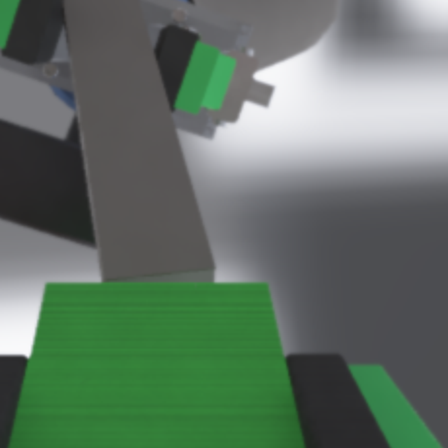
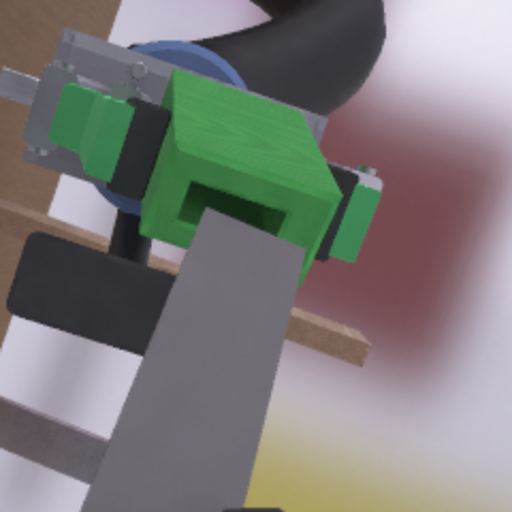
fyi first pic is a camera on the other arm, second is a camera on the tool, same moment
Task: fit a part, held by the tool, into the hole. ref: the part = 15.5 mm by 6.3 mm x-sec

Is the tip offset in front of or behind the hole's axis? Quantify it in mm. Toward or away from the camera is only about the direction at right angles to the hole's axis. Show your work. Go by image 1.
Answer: Image 1: tip at (160, 289), hole at (147, 329)
Image 2: tip at (248, 243), hole at (231, 217)
Let g be the gap along the axis, d the offset away from image 1's camera, and s the offset to the right in image 1
s ≈ 1.7 mm
In image 1 it looks 5.5 mm out along the axis: 0.57 g - 0.82 d + 0.01 s = 5.5
In image 2 it looks 1.7 mm across the axis (right is positive): 0.5 d + 0.87 s = 1.7
Solving: g = 10.3 mm, d = 0.4 mm
Answer: Behind, 0.4 mm
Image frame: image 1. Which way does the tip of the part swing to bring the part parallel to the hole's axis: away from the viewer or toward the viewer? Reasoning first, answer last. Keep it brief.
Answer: Tip at (160, 289)
50 mm back along its center line: (116, 86)
If it were straight, that would be at (159, 150)
The difference has a component of 68.2 px toward the viewer
At about 4.96 px/mm, that's 68.2 / 4.96 = 13.8 mm
Its rear end leans asin(13.8 / 50) = 16° that way, so its tip points away from the viewer
Answer: Toward
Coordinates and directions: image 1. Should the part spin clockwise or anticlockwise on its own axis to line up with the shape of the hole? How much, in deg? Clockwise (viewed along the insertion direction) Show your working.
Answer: Across its tip, its midline runs from (105, 296) to (214, 283)
Matched to the hole, that would run from (105, 295) to (214, 284)
So it's rolled about 1° clockwise
Answer: Anticlockwise, 1 degree
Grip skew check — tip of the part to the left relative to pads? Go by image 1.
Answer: No
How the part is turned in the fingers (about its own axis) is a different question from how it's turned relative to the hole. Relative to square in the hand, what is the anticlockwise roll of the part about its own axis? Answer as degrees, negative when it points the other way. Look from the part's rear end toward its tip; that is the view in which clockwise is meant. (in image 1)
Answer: -17
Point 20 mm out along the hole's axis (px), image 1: (148, 252)
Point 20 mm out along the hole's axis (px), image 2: (240, 269)
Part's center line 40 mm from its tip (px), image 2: (184, 437)
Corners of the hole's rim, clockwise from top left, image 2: (191, 182), (287, 214), (271, 252), (176, 220)
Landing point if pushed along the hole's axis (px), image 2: (243, 218)
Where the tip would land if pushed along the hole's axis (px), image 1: (160, 332)
